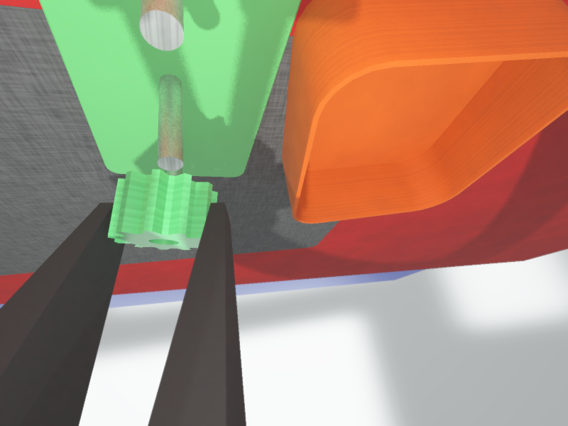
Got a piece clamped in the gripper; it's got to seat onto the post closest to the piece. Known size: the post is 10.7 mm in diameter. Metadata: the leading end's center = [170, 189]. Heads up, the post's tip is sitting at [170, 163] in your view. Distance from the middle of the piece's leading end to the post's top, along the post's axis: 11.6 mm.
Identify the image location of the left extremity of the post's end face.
[157, 163]
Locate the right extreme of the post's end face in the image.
[183, 164]
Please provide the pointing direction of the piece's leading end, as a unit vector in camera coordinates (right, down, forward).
[0.00, -0.96, 0.29]
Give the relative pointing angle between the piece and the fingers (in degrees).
19.4°
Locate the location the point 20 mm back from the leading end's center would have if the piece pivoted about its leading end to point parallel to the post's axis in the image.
[170, 232]
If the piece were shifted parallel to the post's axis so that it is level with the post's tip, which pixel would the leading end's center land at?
[170, 166]
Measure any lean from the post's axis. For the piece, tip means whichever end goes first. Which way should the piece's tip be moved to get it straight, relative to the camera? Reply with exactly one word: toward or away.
away
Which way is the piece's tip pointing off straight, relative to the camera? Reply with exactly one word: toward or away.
toward
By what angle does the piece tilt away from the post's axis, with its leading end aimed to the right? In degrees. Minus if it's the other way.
6.0
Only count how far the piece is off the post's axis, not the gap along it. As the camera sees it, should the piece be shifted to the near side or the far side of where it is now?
the near side
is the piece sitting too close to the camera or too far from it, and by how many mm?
too far from the camera, 1.9 mm
